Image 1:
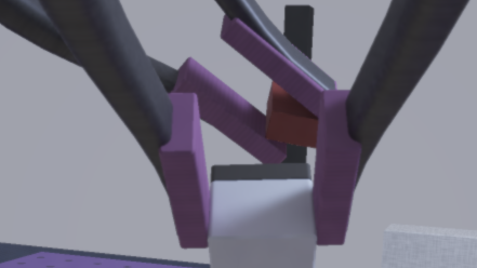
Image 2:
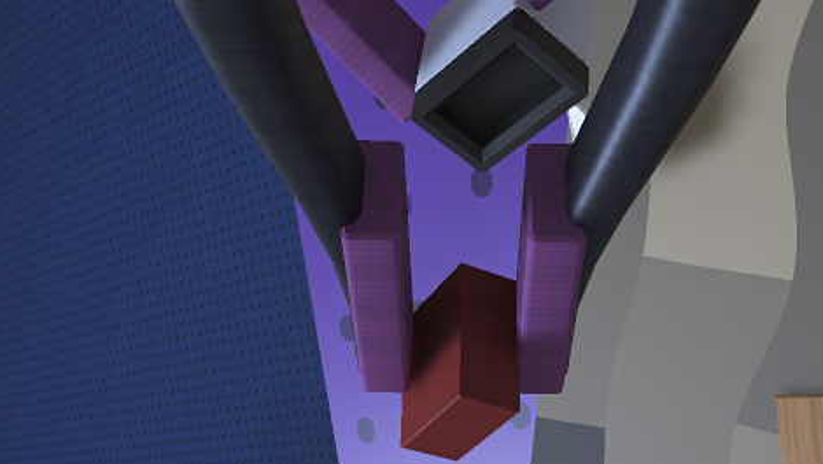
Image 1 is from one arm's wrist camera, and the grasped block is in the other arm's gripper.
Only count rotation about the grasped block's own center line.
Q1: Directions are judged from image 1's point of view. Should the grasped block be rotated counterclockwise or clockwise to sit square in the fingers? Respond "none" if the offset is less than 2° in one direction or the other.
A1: Clockwise
